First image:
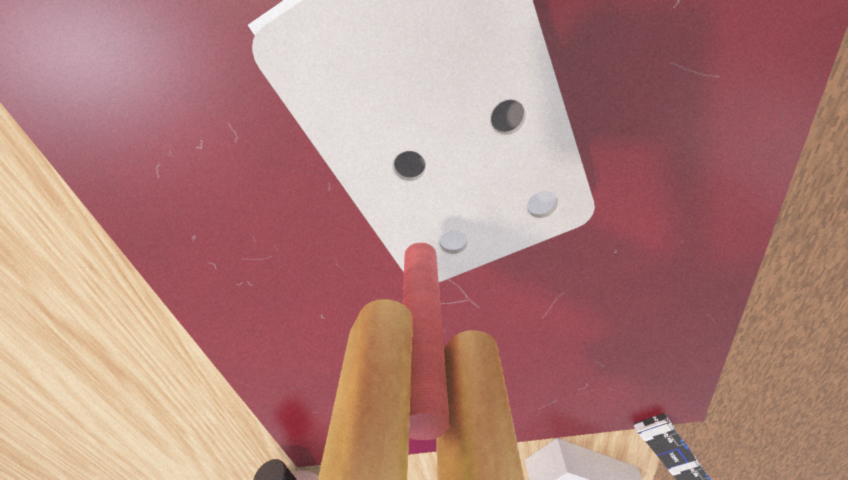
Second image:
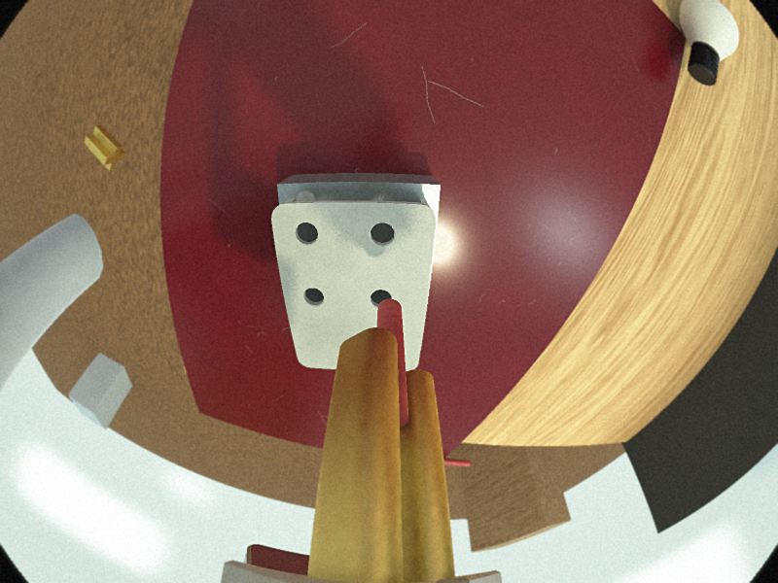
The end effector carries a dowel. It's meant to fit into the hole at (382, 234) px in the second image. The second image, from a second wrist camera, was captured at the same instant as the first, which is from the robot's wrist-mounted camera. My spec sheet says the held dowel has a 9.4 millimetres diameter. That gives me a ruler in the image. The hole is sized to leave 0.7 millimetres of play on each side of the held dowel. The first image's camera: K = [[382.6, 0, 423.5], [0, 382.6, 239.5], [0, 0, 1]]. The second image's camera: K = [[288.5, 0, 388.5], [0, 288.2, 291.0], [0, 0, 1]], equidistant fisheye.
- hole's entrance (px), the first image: (454, 243)
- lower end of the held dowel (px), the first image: (420, 255)
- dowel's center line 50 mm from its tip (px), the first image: (424, 424)
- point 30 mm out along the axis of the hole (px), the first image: (460, 298)
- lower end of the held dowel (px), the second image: (389, 309)
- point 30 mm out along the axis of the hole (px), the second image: (380, 266)
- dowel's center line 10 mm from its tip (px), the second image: (389, 324)
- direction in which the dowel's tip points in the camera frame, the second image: [0.00, -0.51, 0.86]
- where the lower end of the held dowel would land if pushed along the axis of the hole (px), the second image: (389, 273)
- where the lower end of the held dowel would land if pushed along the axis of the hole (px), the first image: (420, 206)
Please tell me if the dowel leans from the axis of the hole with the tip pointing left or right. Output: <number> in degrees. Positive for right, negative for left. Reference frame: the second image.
0
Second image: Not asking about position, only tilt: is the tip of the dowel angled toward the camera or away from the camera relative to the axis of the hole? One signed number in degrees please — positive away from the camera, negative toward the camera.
2
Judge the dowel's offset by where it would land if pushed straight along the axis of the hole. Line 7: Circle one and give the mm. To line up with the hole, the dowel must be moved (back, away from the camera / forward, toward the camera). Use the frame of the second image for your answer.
Forward, toward the camera, 19.6 mm
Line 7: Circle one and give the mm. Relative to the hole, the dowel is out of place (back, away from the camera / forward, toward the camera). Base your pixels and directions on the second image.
Back, away from the camera, 19.6 mm
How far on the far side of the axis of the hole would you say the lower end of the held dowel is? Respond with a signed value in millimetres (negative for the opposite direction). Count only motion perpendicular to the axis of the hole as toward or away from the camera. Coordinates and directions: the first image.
-16.5
